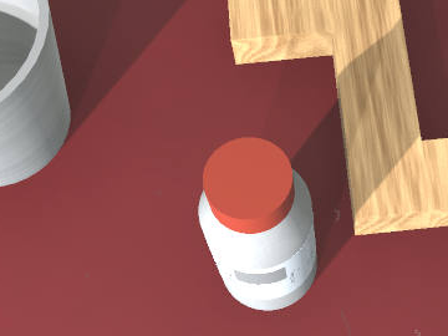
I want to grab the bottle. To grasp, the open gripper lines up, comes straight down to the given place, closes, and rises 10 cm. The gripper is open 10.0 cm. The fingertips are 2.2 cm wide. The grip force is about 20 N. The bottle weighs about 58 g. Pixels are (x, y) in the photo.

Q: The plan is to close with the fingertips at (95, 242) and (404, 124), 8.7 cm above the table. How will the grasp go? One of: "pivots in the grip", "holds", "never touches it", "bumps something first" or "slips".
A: never touches it
